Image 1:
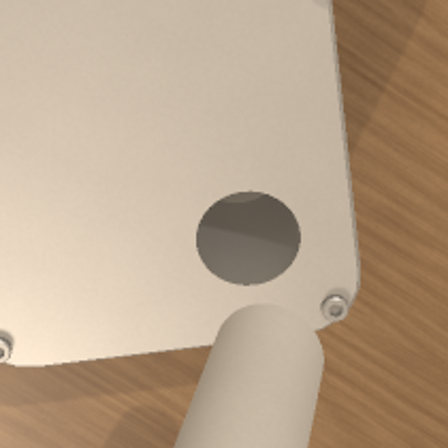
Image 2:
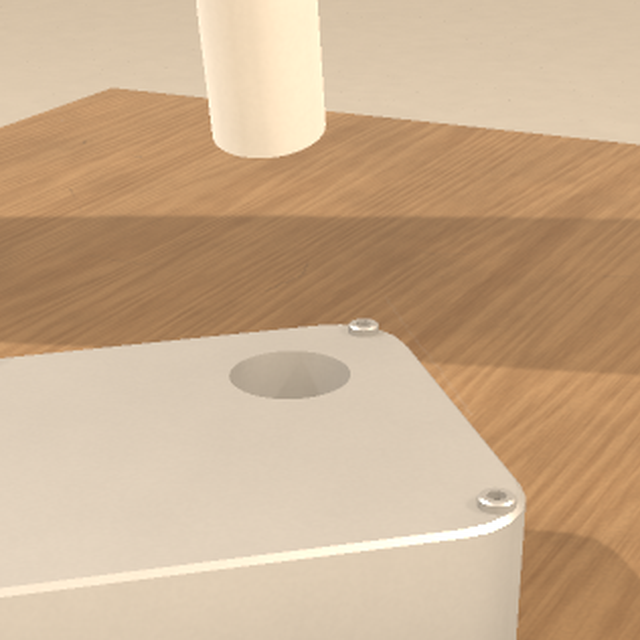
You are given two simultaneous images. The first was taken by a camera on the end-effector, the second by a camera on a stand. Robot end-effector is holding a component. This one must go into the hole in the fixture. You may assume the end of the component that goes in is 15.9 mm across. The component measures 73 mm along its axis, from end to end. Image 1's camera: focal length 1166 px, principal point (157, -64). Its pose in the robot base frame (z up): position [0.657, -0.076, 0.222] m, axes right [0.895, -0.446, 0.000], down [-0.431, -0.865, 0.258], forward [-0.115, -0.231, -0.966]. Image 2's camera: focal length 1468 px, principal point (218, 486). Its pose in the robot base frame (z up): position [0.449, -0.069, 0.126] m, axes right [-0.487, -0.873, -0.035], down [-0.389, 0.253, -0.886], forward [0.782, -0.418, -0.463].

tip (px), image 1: (268, 355)
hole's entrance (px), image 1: (248, 238)
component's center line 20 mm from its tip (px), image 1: (245, 434)
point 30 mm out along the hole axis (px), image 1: (263, 339)
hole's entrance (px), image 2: (289, 374)
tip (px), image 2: (268, 129)
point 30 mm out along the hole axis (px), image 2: (287, 180)
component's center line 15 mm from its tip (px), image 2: (259, 28)
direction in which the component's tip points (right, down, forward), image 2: [0.11, 0.74, 0.66]
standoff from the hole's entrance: 37 mm
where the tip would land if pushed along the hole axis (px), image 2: (273, 374)
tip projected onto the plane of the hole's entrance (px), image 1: (249, 226)

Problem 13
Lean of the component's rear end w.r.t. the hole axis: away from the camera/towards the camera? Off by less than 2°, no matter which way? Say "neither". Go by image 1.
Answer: towards

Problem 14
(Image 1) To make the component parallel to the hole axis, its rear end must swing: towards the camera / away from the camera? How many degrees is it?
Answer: away, 7°

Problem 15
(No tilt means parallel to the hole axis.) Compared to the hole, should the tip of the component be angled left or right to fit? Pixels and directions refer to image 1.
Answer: Left.

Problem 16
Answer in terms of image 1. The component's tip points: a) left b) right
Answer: b

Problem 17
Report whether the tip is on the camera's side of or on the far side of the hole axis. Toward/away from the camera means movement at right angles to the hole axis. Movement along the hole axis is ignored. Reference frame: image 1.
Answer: camera's side

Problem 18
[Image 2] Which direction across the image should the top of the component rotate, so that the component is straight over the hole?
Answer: Right

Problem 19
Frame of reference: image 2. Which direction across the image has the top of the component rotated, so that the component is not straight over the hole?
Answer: Left
